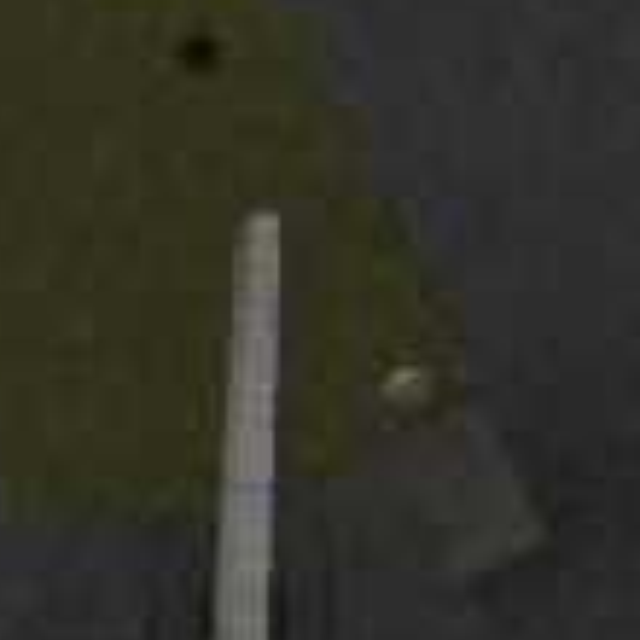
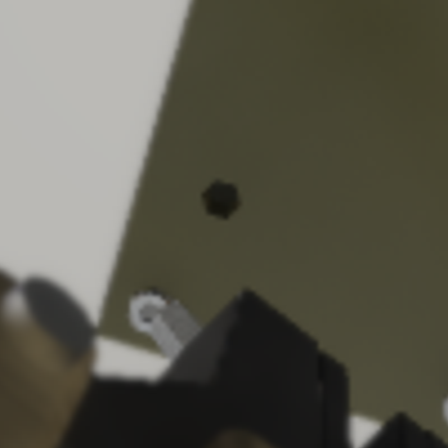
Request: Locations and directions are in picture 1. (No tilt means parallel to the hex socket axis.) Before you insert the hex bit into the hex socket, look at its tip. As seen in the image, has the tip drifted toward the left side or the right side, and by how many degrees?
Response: The right side, 15 degrees
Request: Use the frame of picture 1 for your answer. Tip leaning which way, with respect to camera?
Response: Toward the camera.
